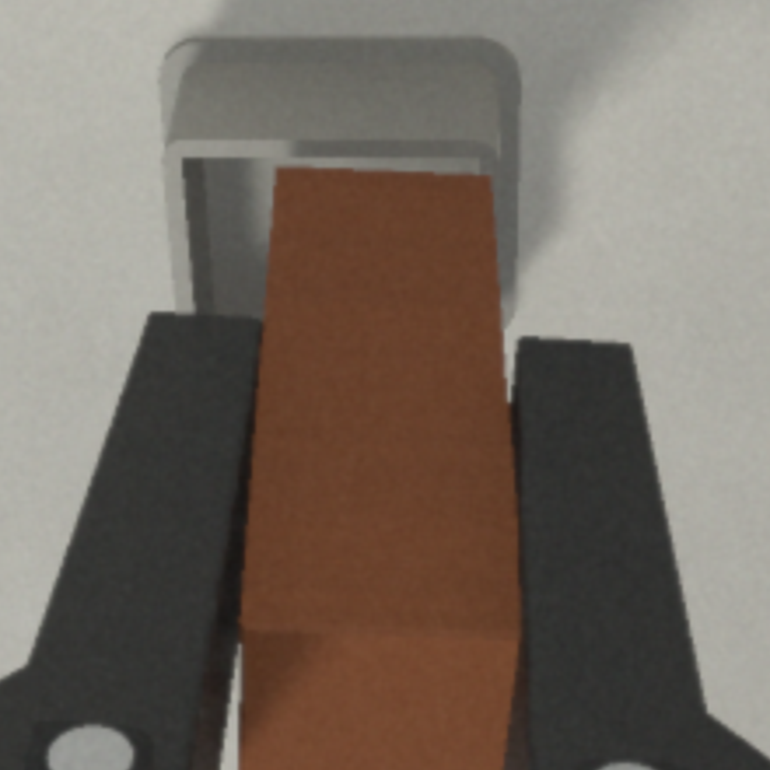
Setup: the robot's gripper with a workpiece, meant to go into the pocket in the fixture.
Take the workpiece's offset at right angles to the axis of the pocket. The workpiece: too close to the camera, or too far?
Too close
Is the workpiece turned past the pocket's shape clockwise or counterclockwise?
clockwise
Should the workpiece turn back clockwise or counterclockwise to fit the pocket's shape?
counterclockwise
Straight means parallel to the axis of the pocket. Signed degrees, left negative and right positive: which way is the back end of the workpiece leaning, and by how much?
+2°
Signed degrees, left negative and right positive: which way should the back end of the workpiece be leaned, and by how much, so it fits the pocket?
-2°
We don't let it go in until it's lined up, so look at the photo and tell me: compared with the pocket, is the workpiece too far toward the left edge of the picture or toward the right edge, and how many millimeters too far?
Toward the right edge, 3.6 mm
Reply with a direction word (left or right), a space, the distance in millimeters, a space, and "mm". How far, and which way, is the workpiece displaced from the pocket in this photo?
right 3.6 mm
